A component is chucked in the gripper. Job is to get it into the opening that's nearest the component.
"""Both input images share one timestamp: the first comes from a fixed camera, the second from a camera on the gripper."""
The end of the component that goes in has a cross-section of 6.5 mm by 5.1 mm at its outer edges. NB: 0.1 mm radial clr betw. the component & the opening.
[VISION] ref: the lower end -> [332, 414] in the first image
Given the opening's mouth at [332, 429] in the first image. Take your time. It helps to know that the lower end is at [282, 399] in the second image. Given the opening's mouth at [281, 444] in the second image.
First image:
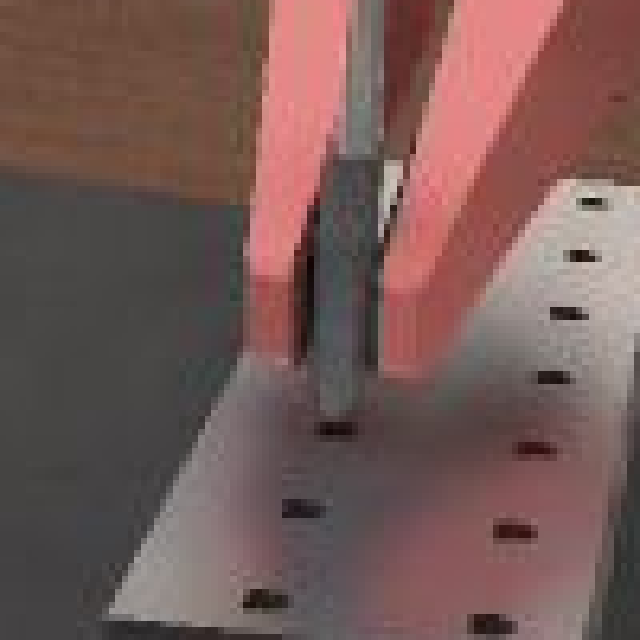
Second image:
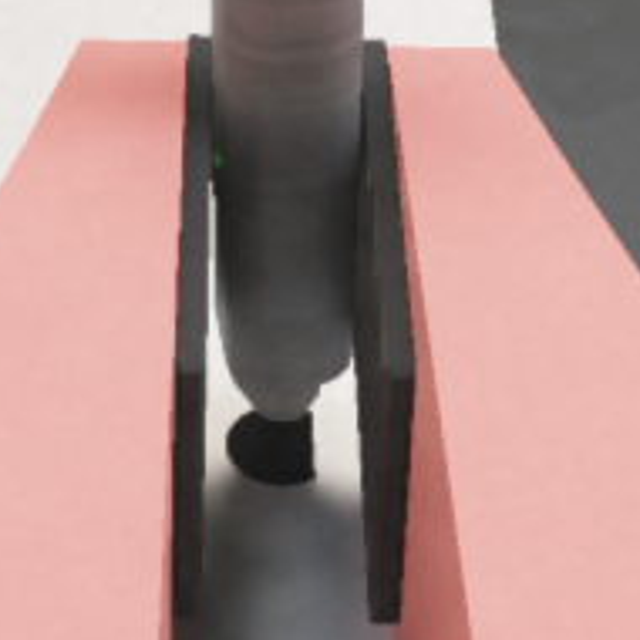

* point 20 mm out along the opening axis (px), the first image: [341, 282]
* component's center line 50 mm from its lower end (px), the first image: [365, 38]
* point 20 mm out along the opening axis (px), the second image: [293, 200]
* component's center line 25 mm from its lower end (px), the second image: [285, 72]
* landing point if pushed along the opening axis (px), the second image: [280, 428]
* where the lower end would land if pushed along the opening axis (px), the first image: [330, 432]
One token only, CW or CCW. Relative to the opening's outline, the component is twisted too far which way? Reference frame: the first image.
CCW
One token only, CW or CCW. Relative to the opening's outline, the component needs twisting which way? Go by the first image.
CW
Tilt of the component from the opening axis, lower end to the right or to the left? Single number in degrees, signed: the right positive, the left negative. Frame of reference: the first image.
-1.3
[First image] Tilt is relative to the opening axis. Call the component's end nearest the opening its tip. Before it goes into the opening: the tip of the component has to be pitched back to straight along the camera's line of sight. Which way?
Toward the lens
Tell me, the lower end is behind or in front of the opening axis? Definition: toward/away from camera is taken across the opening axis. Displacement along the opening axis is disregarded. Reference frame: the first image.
in front
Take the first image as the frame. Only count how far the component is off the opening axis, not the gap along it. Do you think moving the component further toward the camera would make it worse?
Yes
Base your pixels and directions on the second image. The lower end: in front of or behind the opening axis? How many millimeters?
behind, 1 mm
